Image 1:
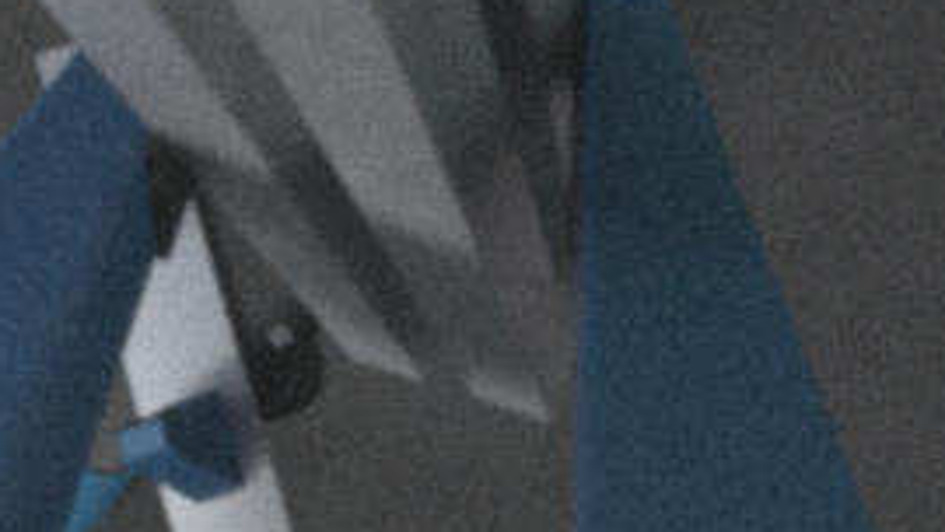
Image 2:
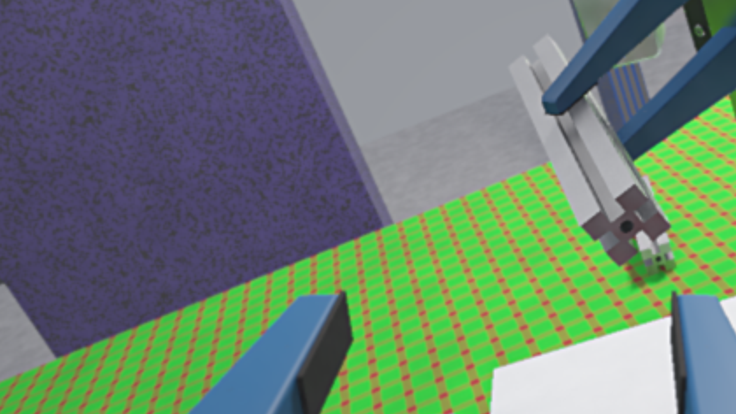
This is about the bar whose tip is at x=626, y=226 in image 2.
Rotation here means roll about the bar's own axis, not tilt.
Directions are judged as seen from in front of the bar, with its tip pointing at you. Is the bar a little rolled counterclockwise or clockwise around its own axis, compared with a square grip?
counterclockwise
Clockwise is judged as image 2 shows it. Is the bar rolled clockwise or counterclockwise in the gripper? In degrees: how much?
counterclockwise, 18°
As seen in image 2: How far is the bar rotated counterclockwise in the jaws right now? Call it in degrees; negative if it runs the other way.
18
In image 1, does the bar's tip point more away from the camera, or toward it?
away
